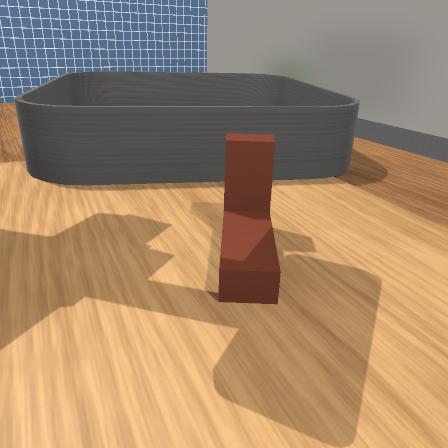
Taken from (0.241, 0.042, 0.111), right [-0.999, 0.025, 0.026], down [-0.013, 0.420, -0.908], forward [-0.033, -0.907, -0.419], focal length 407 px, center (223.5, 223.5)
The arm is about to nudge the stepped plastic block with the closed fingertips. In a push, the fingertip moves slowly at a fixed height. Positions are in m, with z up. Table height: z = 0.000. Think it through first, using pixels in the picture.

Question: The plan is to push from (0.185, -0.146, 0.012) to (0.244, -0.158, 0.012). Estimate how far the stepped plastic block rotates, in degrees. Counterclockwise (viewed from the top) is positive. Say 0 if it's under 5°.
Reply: Center of mass: (247, 218)
Path: (316, 246) to (204, 235)
Looking along the push, its line passes 0.013 m left of the center of mass.
Pushing on the left turns it clockwise.
Answer: -52
